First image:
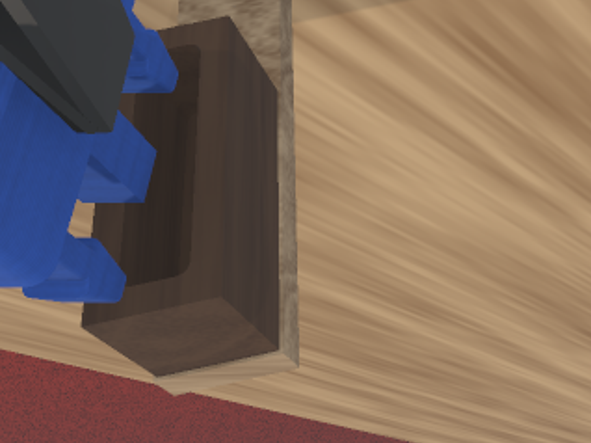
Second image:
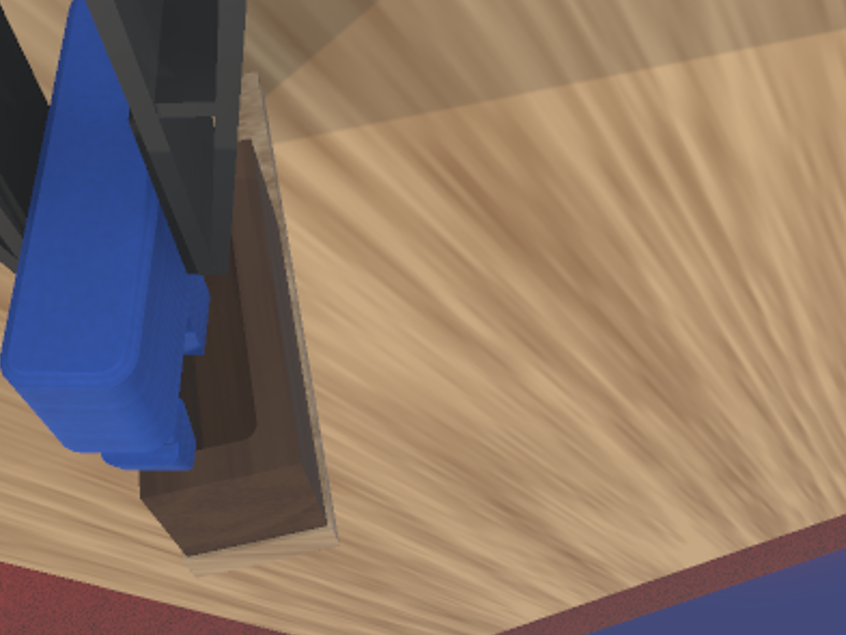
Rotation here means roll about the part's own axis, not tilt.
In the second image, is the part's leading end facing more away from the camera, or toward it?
away
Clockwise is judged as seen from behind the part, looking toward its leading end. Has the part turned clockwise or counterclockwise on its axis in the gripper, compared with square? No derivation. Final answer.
clockwise
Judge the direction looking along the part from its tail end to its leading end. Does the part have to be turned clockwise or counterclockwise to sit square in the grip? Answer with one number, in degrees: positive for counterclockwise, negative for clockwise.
+2
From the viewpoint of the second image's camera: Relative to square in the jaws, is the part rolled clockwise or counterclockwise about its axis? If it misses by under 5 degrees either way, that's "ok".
ok
